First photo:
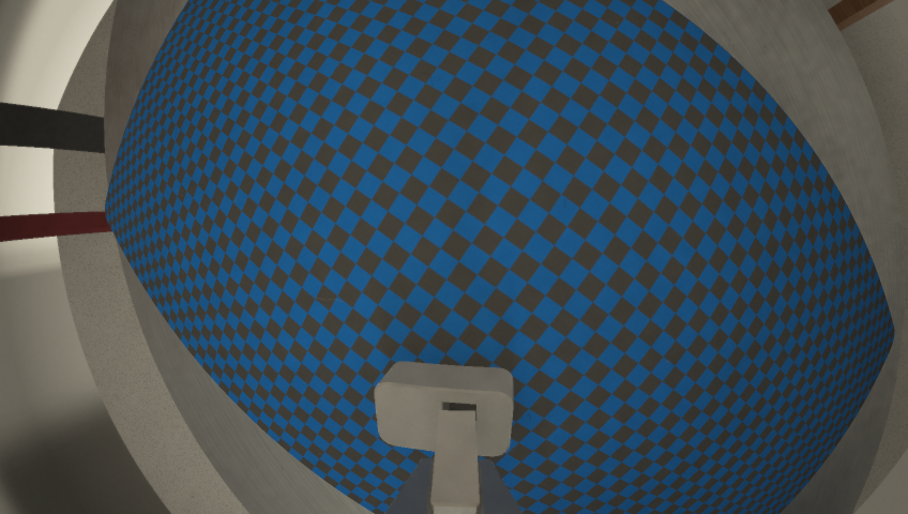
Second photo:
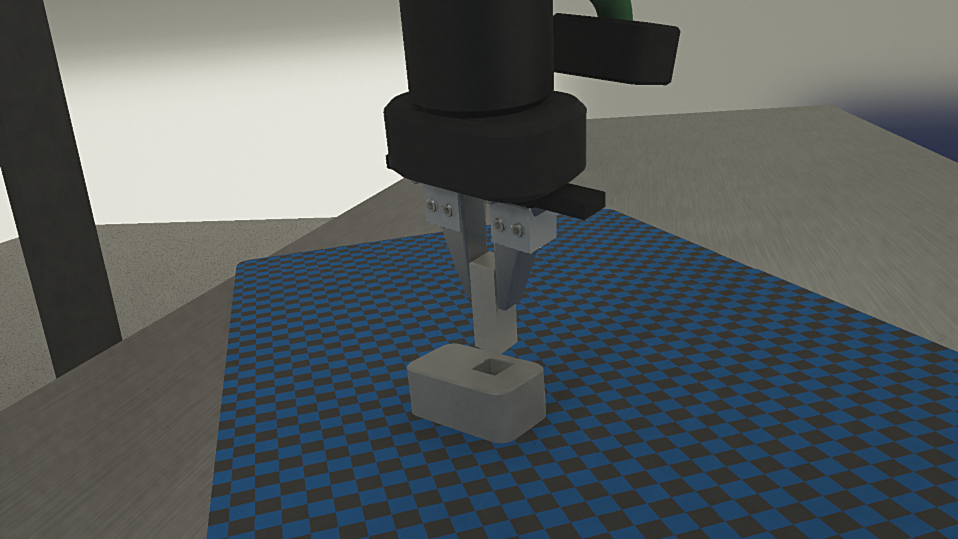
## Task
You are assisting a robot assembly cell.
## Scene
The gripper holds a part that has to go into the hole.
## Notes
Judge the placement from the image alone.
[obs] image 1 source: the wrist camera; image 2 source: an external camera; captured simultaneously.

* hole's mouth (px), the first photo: (459,417)
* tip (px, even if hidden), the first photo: (456,422)
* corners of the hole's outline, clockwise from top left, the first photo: (442,402), (476,404), (475,431), (442,428)
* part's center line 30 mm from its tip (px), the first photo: (455,491)
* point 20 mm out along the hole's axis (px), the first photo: (449,450)
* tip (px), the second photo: (496,345)
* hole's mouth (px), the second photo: (492,366)
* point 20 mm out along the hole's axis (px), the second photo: (488,319)
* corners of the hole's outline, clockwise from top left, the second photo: (470,368), (490,357), (513,363), (494,375)
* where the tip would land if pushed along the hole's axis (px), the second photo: (497,363)
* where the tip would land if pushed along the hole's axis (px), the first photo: (459,410)

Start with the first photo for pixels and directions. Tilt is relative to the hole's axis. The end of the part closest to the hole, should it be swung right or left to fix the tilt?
It should be swung right.

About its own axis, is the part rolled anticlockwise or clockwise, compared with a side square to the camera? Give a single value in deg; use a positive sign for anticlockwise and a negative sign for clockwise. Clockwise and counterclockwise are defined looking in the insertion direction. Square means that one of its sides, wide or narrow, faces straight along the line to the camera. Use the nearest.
0

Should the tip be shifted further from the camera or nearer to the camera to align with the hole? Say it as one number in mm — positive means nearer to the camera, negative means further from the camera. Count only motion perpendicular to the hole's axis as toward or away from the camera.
-3.2

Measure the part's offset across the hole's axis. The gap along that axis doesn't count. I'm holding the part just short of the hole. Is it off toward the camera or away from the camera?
It's off toward the camera.

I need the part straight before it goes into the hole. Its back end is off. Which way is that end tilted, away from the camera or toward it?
Away from the camera.
